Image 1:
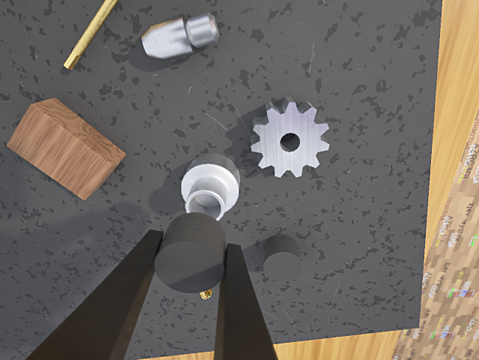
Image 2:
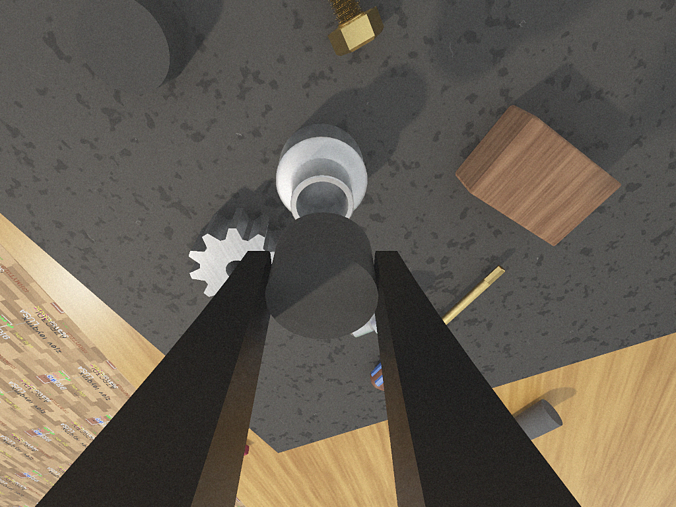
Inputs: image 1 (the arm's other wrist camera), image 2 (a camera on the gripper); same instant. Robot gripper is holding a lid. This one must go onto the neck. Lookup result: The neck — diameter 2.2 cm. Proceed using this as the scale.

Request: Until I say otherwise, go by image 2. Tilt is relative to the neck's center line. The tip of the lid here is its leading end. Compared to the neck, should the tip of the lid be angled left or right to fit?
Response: Left.
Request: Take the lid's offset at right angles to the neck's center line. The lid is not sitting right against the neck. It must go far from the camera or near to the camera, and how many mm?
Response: Near to the camera, by 1.7 mm.
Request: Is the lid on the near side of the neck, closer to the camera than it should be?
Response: No
